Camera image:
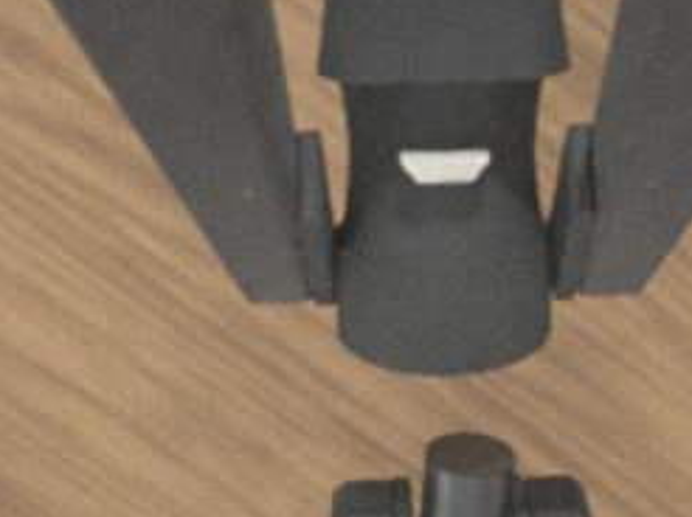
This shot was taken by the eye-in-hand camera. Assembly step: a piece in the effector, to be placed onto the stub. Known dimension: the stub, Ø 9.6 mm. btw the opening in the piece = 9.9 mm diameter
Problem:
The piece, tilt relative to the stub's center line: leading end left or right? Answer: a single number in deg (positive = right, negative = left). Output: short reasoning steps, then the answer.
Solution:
Leading end at [443, 330]
30 mm back along its center line: [440, 20]
If it were straight, that would be at [470, 21]
The difference has a component of 30.0 px left
At about 11.33 px/mm, that's 30.0 / 11.33 = 2.6 mm
Its tail end leans asin(2.6 / 30) = 5° that way, so its leading end points right
So: +5
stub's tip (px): [470, 454]
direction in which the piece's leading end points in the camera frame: [0.03, 0.86, 0.50]
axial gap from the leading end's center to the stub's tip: 13.9 mm
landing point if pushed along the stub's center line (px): [433, 451]
